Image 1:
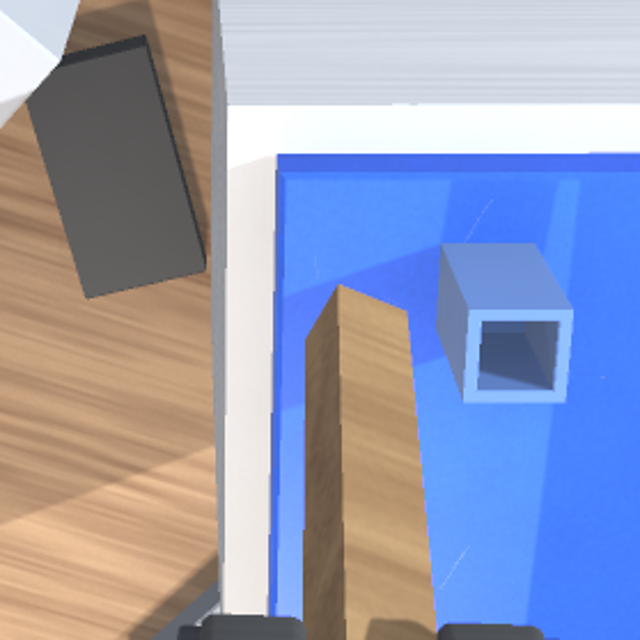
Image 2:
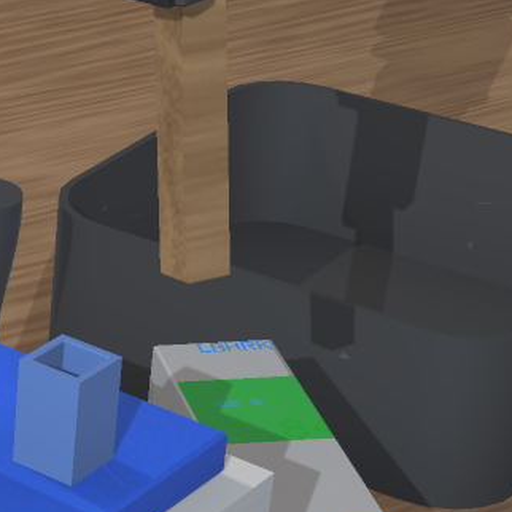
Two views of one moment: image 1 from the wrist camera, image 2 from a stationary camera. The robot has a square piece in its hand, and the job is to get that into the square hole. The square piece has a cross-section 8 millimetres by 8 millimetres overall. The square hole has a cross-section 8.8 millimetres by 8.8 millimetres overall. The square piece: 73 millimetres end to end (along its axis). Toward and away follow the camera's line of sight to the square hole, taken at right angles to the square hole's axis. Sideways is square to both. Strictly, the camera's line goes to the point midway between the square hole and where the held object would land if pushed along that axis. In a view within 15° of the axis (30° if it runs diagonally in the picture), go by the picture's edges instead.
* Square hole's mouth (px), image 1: [517, 356]
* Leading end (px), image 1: [355, 323]
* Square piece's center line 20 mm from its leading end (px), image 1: [360, 452]
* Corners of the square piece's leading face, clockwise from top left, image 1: [337, 281], [406, 309], [372, 363], [305, 337]
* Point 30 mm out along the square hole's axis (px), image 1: [587, 504]
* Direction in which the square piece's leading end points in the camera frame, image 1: [0.09, -0.47, 0.88]
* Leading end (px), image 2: [195, 275]
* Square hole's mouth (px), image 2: [70, 358]
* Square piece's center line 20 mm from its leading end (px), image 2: [192, 154]
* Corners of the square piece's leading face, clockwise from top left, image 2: [160, 274], [201, 265], [230, 275], [188, 285]
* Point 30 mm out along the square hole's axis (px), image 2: [83, 186]
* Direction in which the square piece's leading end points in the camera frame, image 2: [0.09, 0.94, 0.34]
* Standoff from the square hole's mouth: 10.7 mm
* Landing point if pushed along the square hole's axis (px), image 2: [188, 333]
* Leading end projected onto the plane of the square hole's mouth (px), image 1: [345, 281]
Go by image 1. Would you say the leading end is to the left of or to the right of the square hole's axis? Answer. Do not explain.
Left
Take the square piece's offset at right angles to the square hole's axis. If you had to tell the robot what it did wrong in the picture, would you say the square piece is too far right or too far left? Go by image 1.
I'd say it's too far left.
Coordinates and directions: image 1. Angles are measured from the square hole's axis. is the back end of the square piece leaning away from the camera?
yes
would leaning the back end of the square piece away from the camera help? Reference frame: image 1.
no
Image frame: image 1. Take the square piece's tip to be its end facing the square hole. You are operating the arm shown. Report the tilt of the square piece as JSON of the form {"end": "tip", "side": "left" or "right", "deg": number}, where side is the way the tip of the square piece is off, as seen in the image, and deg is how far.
{"end": "tip", "side": "right", "deg": 8}
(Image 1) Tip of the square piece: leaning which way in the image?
Right
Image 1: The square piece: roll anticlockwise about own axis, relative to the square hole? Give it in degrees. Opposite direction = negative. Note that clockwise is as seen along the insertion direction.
-23
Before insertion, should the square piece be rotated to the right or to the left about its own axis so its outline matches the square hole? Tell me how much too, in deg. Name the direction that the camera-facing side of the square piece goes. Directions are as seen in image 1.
23 degrees left
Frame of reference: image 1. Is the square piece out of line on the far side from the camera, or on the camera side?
On the camera side, 16.0 mm.
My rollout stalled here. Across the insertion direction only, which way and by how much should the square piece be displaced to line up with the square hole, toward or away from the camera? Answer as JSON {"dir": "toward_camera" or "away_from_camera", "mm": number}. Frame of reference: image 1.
{"dir": "away_from_camera", "mm": 16.0}
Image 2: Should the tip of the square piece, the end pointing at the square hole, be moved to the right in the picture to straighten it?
No
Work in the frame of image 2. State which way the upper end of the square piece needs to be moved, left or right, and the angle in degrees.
Right, 7 degrees
